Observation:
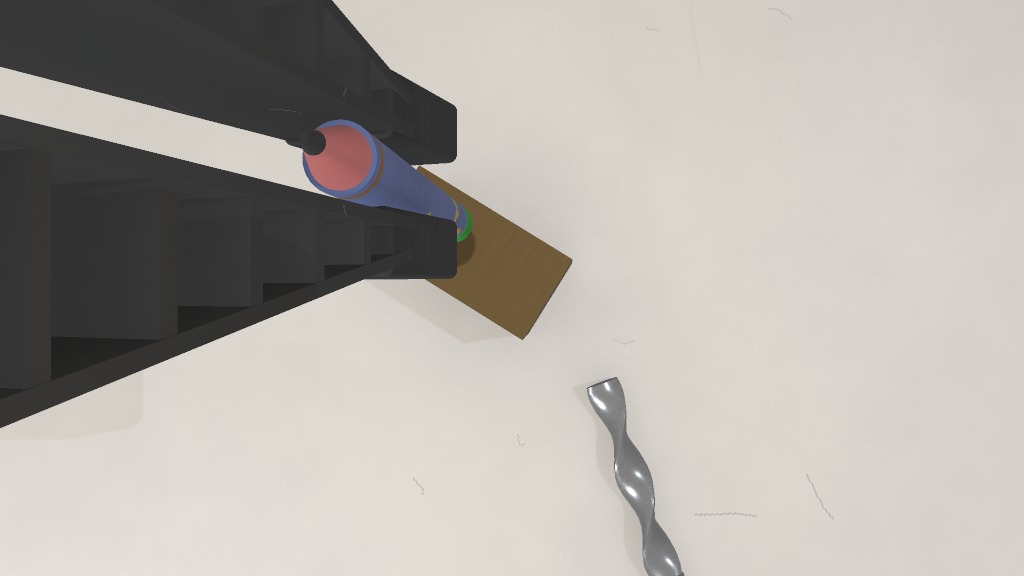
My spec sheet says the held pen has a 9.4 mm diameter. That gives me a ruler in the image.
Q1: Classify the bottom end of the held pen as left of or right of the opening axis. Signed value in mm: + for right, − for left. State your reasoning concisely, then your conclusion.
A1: Leading end at (454, 223), opening at (451, 242)
Gap along the axis ≈ 10.3 mm
Pushed straight in, it lands at (460, 227)
Its miss has a component of 8.6 px right
Scale that way ≈ 3.8 px/mm
Offset = 8.6 / 3.8 = 2.3 mm
Final answer: 2.3
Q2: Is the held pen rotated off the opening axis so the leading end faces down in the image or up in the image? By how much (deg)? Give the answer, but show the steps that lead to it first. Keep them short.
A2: Leading end at (454, 223)
50 mm back along its center line: (410, 198)
If it were straight, that would be at (410, 198)
The difference has a component of 0.0 px up in the image
At about 5.59 px/mm, that's 0.0 / 5.59 = 0.0 mm
Its rear end leans asin(0.0 / 50) = 0° that way
Final answer: 0°
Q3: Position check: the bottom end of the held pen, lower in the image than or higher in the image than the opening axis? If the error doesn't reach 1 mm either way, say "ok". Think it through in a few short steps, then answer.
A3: Leading end at (454, 223), opening at (451, 242)
Gap along the axis ≈ 10.3 mm
Pushed straight in, it lands at (460, 227)
Its miss has a component of 15.5 px up in the image
Scale that way ≈ 3.83 px/mm
Offset = 15.5 / 3.83 = 4.0 mm
Final answer: higher
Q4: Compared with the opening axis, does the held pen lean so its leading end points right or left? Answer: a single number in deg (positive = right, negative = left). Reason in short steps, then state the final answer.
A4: Leading end at (454, 223)
50 mm back along its center line: (410, 198)
If it were straight, that would be at (410, 198)
The difference has a component of 0.0 px left
At about 5.52 px/mm, that's 0.0 / 5.52 = 0.0 mm
Its rear end leans asin(0.0 / 50) = 0° that way
Final answer: 0
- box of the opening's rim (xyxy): [429, 220, 473, 265]
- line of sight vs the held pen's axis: 10°
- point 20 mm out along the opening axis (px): (438, 237)
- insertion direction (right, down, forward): [0.07, 0.00, 1.00]
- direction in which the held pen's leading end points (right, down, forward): [0.07, 0.00, 1.00]
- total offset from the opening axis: 4.6 mm
